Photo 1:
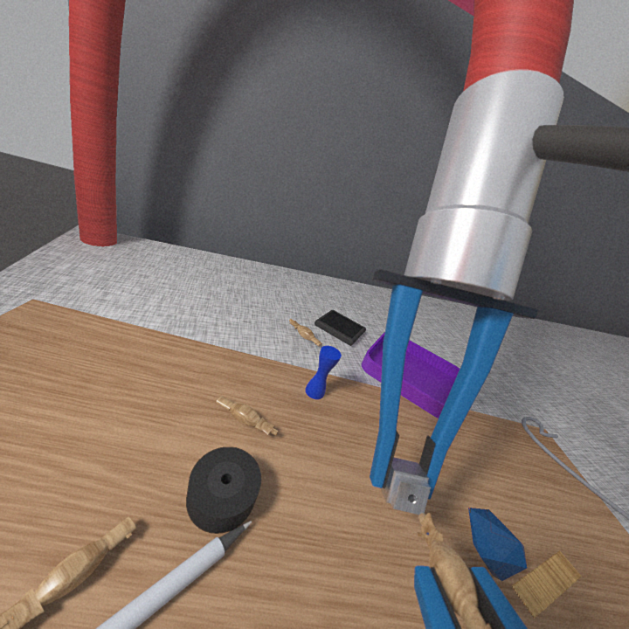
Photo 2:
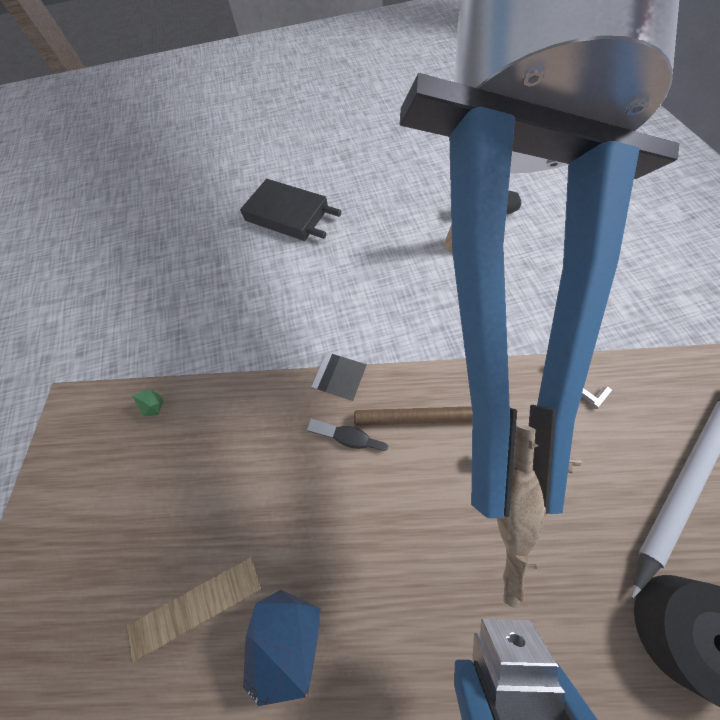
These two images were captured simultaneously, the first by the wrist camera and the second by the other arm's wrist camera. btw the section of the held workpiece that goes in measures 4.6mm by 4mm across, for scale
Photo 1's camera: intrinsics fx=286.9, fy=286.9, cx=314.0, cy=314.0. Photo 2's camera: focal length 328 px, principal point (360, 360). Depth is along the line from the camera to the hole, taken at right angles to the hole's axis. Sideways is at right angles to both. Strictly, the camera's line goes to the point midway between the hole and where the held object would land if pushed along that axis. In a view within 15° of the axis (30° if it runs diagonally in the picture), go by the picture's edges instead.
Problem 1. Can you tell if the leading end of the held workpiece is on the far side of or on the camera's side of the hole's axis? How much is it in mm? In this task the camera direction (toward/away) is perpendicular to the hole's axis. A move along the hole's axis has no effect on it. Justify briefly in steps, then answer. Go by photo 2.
Photo 2: leading end at (512, 603), hole at (516, 639)
Photo 1: leading end at (422, 517), hole at (412, 498)
Let g be the gap along the axis, d the offset away from photo 2's camera, and s the offset to the right in photo 2
s ≈ -2.1 mm
In photo 2 it looks 8.7 mm out along the axis: 0.77 g + 0.64 d + 0.01 s = 8.7
In photo 1 it looks 0.1 mm across the axis (right is positive): -0.94 d - 0.33 s = 0.1
Solving: g = 10.8 mm, d = 0.6 mm
So: 0.6 mm to the far side
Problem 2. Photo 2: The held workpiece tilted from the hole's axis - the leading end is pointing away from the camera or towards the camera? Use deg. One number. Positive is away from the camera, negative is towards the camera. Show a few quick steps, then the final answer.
If it were straight, the held workpiece would be seen about 54° from end-on
It's seen about 56° from end-on
Its back end leans 56 - 54 = 2° away from the camera, so its leading end points towards the camera
So: -2
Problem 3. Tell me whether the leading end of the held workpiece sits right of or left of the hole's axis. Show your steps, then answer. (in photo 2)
Leading end at (512, 603), hole at (516, 639)
Gap along the axis ≈ 10.9 mm
Pushed straight in, it lands at (509, 635)
Its miss has a component of 7.7 px left
Scale that way ≈ 3.72 px/mm
Offset = 7.7 / 3.72 = 2.1 mm
So: Left
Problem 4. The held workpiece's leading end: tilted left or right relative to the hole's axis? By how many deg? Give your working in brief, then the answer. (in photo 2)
Leading end at (512, 603)
50 mm back along its center line: (523, 448)
If it were straight, that would be at (522, 450)
The difference has a component of 1.3 px right
At about 3.62 px/mm, that's 1.3 / 3.62 = 0.4 mm
Its back end leans asin(0.4 / 50) = 0° that way
So: 0 degrees
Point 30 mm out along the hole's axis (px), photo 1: (437, 545)
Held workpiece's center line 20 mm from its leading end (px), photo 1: (439, 552)
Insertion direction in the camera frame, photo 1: [-0.02, -0.02, 1.00]
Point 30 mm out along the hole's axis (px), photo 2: (523, 548)
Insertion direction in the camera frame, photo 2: [-0.03, 1.00, 0.07]
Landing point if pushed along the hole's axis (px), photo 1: (414, 502)
